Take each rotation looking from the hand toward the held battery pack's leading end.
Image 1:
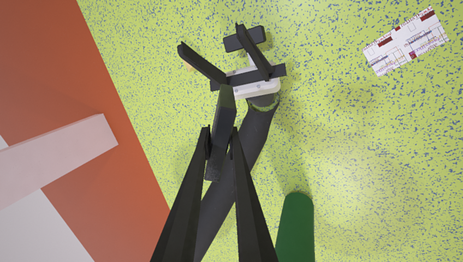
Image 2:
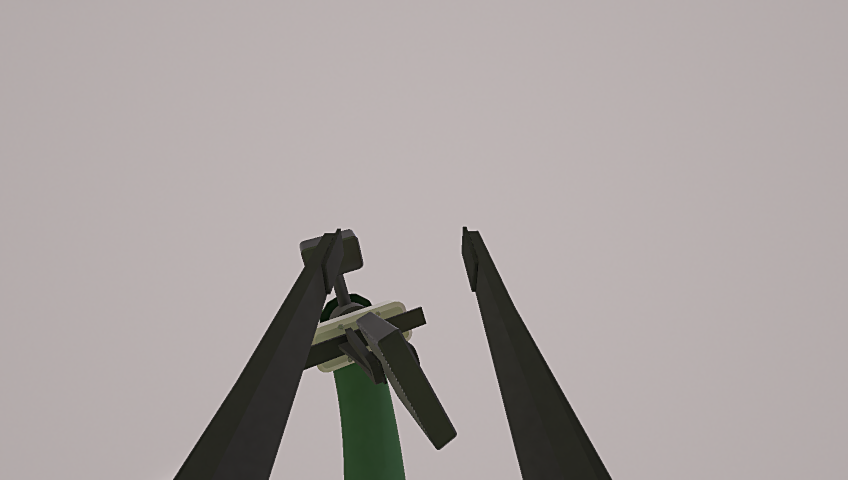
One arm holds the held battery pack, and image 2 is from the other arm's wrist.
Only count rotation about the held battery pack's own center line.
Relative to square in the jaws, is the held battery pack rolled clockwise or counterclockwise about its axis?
Clockwise
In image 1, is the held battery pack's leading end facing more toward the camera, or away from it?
Away
